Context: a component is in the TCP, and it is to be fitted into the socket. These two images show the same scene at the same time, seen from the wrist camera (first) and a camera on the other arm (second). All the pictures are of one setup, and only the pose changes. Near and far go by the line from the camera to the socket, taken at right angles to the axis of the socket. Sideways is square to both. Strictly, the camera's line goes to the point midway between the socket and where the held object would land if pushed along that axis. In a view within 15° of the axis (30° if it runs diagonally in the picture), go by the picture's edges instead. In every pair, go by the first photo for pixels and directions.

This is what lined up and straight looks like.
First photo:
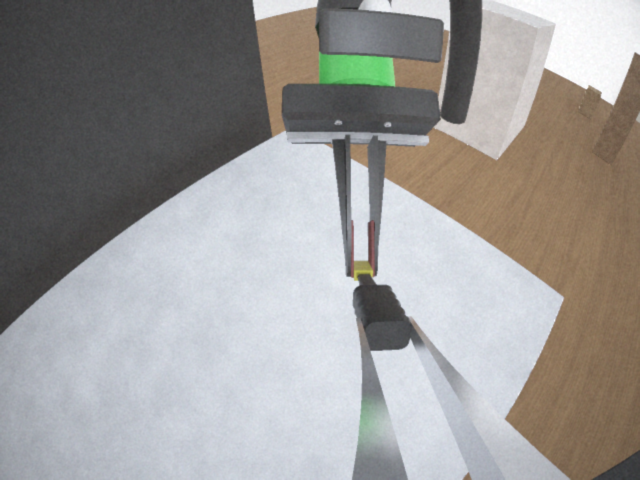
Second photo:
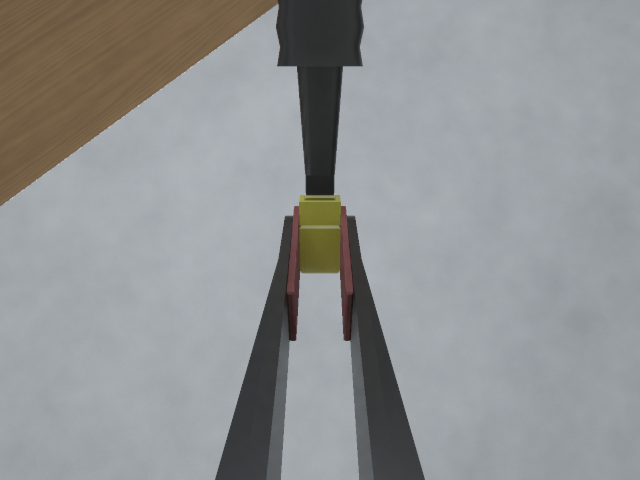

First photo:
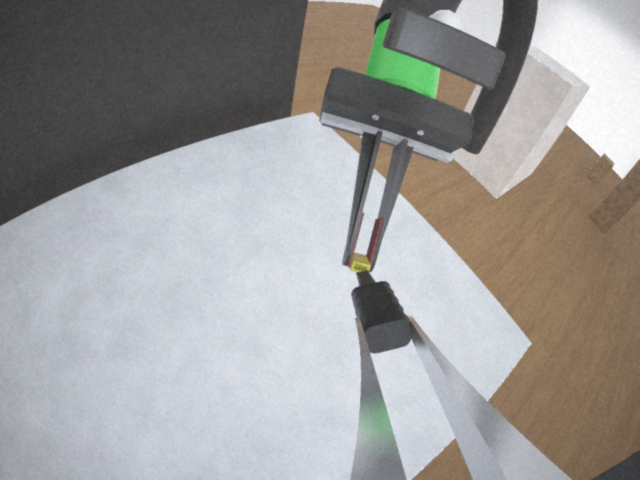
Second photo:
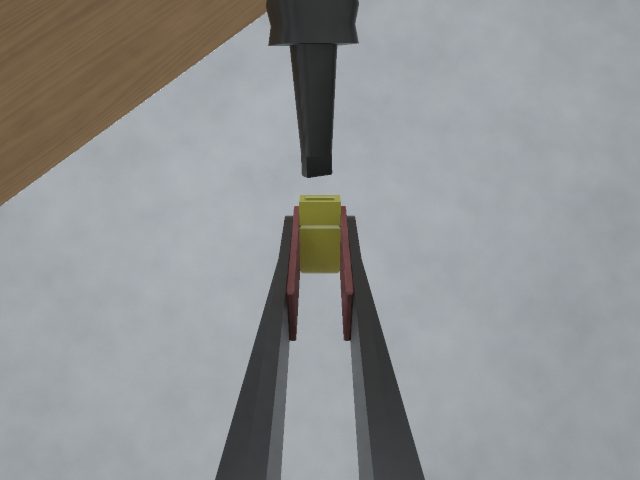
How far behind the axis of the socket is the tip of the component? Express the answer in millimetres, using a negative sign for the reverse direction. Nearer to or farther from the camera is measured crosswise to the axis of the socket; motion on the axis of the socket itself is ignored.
1.4
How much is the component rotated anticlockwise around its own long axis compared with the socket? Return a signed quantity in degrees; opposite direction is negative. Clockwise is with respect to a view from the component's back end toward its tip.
28
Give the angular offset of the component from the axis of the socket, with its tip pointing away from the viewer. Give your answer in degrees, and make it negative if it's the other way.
-1
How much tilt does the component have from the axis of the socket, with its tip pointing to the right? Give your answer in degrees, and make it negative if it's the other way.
-1

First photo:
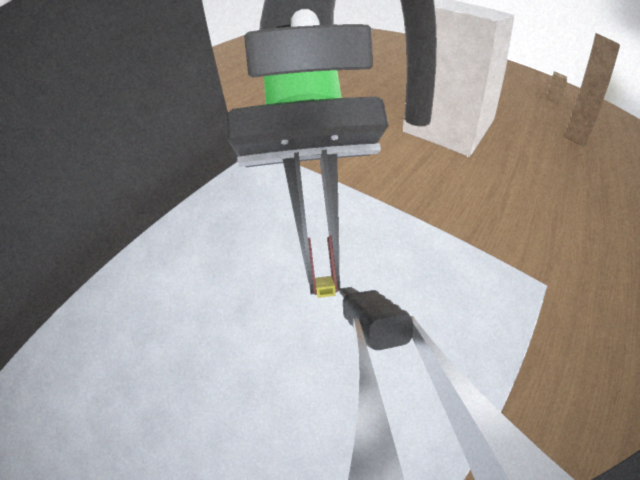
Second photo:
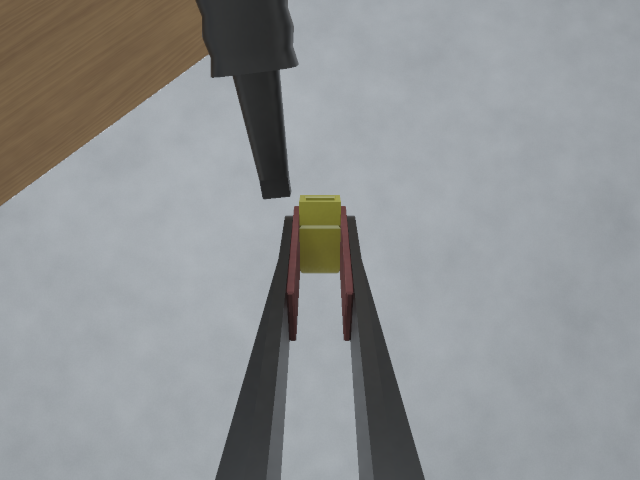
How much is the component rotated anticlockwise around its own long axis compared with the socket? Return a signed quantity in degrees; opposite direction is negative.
-2
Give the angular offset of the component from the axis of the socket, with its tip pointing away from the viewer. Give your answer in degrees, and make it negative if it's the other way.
2
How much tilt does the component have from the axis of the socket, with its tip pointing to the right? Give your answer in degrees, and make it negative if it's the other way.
-8

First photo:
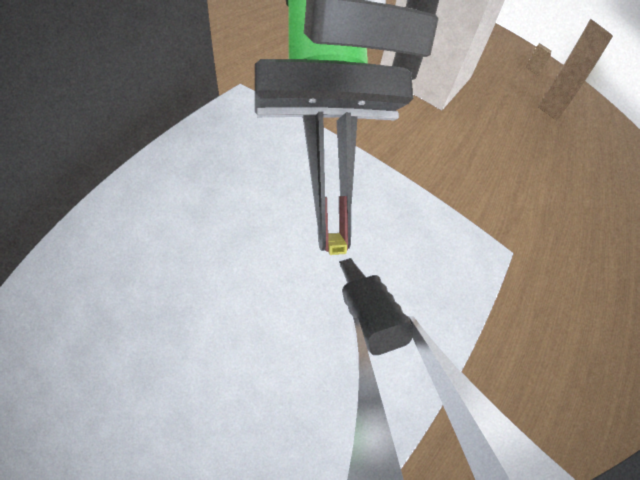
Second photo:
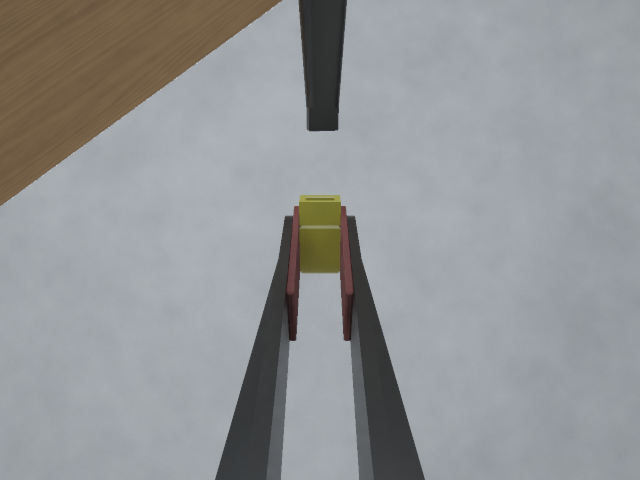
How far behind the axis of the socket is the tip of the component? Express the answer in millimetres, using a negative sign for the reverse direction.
-1.4
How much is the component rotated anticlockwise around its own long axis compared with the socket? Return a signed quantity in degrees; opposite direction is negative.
13
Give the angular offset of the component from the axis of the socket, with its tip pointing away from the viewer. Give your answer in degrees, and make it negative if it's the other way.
0
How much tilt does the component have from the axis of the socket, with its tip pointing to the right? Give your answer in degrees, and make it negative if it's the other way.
0
